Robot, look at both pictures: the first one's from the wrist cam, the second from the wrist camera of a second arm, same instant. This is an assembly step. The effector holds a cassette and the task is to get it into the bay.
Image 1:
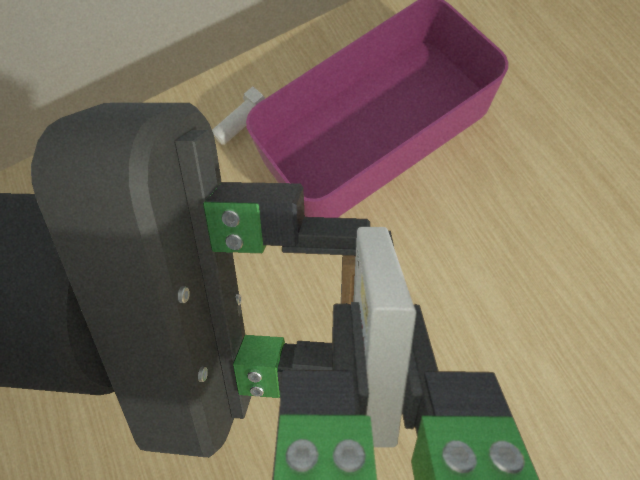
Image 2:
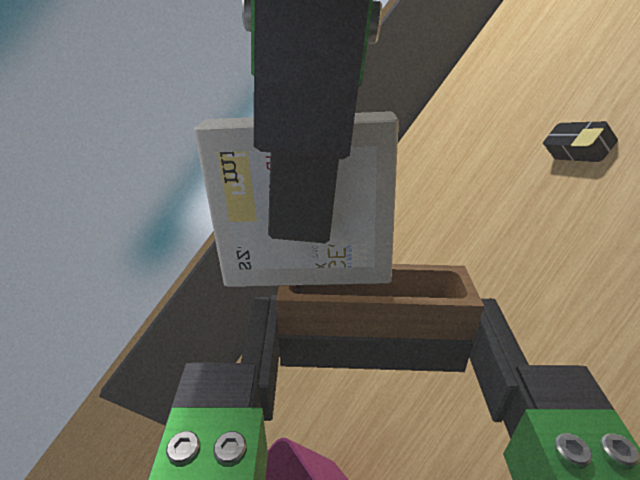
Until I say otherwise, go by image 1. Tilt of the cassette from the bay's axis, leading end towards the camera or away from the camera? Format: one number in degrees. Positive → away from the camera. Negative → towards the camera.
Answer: 3.0

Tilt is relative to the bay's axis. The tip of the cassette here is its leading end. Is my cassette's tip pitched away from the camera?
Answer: Yes.

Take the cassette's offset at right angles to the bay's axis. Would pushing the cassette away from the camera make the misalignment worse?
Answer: No

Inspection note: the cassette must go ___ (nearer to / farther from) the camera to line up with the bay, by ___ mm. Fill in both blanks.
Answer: Farther from, 17.2 mm

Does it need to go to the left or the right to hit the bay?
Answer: left

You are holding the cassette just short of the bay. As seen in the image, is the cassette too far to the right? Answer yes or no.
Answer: Yes

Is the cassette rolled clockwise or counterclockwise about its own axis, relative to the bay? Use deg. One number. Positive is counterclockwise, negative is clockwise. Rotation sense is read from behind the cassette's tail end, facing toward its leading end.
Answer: 0.0

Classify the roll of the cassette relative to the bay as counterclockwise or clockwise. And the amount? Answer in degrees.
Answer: 0.0°

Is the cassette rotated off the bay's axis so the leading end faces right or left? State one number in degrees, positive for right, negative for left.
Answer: -3.3

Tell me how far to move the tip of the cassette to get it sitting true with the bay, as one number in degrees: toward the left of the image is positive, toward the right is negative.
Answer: -3.3°

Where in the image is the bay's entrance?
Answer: x=365, y=328

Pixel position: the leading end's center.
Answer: x=368, y=288

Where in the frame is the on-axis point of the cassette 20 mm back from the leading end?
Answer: x=376, y=331

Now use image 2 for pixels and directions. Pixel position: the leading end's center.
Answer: x=307, y=275

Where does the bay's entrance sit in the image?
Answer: x=376, y=281

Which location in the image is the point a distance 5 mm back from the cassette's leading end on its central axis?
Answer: x=306, y=258

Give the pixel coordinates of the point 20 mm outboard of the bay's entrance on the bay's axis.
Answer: x=383, y=210

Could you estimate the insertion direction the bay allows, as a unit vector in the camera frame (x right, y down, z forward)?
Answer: [-0.01, 0.85, 0.52]

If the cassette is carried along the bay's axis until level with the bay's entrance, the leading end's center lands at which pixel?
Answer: x=307, y=280

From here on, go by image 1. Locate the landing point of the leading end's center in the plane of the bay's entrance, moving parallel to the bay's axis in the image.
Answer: x=368, y=285

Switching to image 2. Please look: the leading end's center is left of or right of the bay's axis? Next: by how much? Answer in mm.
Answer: 17.3 mm left

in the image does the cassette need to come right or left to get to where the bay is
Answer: right
